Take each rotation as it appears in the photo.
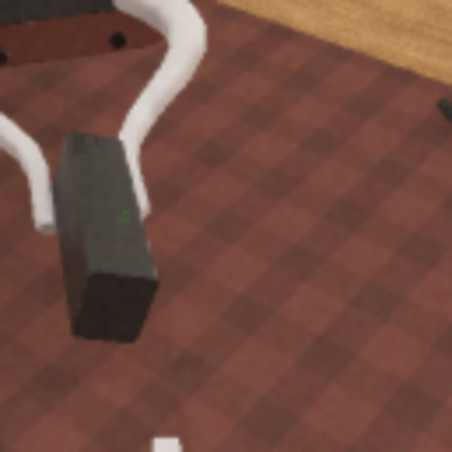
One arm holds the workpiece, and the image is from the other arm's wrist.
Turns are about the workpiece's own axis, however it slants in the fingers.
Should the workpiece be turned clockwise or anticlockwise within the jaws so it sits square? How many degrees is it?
21 degrees anticlockwise
